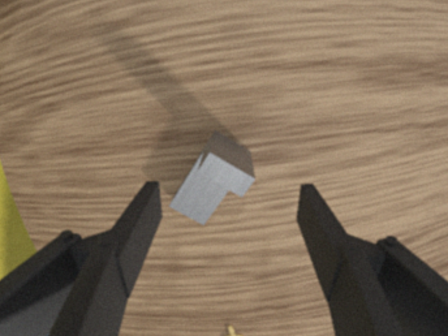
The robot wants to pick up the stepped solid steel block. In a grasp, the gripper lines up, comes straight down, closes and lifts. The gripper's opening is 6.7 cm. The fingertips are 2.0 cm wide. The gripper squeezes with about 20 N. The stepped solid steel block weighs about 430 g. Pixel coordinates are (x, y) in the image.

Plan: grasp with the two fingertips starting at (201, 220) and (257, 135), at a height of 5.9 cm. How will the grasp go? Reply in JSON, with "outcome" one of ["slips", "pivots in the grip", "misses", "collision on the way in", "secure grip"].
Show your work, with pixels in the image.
Way in: clear.
Between the pads: nothing. They close 0.7 cm short of it.
Answer: {"outcome": "misses"}
